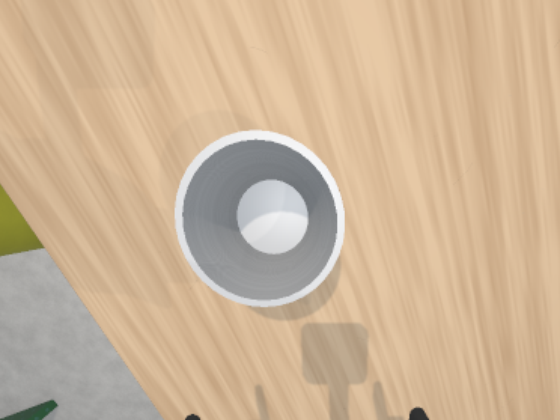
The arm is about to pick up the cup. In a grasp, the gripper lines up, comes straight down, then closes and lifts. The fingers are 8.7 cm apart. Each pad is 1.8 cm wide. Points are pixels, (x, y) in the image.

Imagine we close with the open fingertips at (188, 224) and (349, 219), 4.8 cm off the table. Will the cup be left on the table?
No.
